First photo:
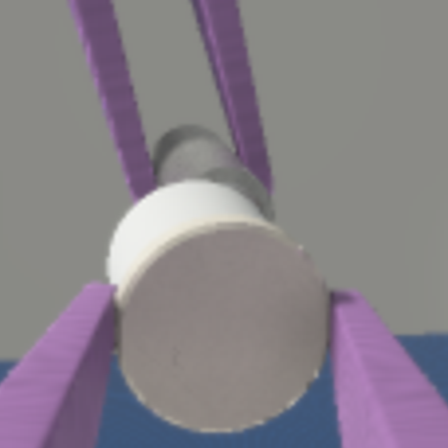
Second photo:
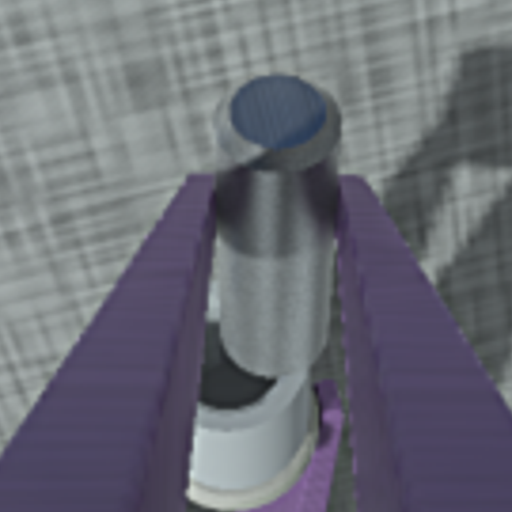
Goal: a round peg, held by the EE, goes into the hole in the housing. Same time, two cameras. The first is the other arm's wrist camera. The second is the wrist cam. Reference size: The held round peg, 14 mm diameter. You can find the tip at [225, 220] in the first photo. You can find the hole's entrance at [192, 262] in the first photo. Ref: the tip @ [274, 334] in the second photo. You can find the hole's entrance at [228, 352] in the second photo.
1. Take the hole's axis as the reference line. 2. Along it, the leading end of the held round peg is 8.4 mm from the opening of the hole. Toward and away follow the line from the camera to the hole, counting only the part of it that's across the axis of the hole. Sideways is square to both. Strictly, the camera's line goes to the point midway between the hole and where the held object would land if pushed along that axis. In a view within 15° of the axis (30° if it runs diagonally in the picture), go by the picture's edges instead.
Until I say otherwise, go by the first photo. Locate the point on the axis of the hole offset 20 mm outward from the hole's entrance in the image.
[170, 218]
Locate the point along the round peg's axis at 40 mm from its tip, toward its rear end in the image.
[191, 168]
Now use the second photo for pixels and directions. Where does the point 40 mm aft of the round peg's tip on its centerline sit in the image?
[277, 134]
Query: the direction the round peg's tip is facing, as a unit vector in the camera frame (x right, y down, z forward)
[-0.02, 0.75, 0.66]
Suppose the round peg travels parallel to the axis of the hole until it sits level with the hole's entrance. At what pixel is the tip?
[275, 364]
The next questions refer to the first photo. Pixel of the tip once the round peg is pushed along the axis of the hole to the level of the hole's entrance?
[237, 239]
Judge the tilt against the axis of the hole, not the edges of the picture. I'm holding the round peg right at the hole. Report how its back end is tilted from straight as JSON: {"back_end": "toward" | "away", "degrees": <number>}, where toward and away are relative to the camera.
{"back_end": "away", "degrees": 5}
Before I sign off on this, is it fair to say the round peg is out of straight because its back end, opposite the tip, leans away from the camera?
Yes
